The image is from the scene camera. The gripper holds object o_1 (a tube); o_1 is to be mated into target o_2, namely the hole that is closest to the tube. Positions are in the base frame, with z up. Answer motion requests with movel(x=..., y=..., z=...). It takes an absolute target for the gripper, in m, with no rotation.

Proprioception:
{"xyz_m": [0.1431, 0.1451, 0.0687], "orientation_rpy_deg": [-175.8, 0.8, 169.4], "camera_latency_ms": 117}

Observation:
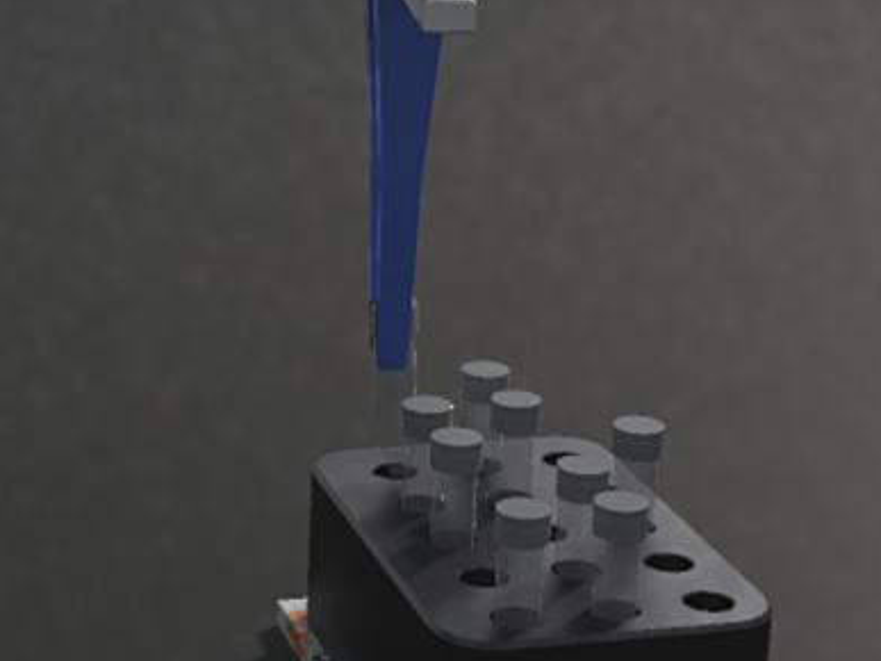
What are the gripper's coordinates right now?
[0.1431, 0.1451, 0.0687]
